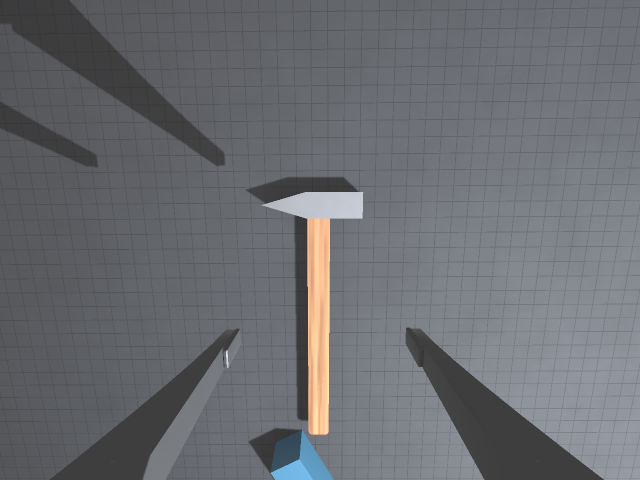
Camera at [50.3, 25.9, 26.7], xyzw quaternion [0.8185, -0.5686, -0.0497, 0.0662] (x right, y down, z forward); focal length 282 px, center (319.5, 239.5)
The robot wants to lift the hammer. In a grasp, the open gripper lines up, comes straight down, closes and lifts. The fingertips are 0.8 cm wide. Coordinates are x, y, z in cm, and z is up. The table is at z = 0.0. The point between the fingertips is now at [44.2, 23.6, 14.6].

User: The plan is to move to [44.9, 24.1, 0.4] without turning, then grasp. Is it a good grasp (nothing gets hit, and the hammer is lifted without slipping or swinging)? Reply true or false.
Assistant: true
